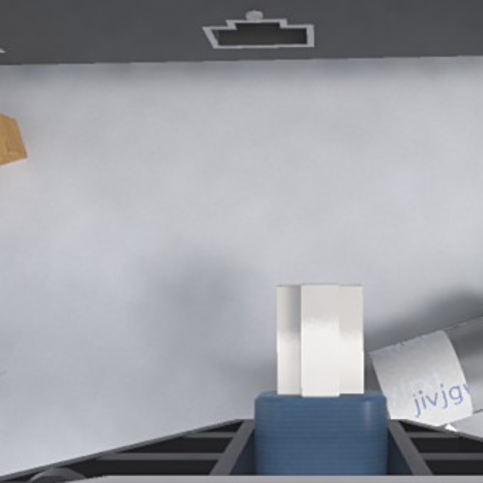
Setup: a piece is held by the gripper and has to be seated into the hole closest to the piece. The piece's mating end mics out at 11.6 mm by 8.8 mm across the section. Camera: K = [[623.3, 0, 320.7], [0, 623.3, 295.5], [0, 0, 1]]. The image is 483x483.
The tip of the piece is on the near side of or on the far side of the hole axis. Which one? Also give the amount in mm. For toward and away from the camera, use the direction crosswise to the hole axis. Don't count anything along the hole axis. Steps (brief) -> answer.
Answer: Tip at (319, 286), hole at (261, 37)
Gap along the axis ≈ 33.5 mm
Pushed straight in, it lands at (314, 40)
Its miss has a component of 4.3 px to the far side
Scale that way ≈ 2.34 px/mm
Offset = 4.3 / 2.34 = 1.8 mm
=> 1.8 mm to the far side
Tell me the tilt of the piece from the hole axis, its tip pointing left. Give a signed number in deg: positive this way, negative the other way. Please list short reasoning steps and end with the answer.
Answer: Tip at (319, 286)
20 mm back along its center line: (321, 429)
If it were straight, that would be at (322, 424)
The difference has a component of 2.7 px left
At about 7.05 px/mm, that's 2.7 / 7.05 = 0.4 mm
Its back end leans asin(0.4 / 20) = 1° that way, so its tip points right
=> -1
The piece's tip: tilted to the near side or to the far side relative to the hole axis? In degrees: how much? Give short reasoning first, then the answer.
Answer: If it were straight, the piece would be seen about 95° from end-on
It's seen about 86° from end-on
Its back end leans 95 - 86 = 9° to the near side, so its tip points to the far side
=> 9 degrees to the far side
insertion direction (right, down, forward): [-0.02, -1.00, -0.10]
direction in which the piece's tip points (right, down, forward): [-0.01, -1.00, 0.06]
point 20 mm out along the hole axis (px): (265, 189)
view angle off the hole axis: 73 degrees
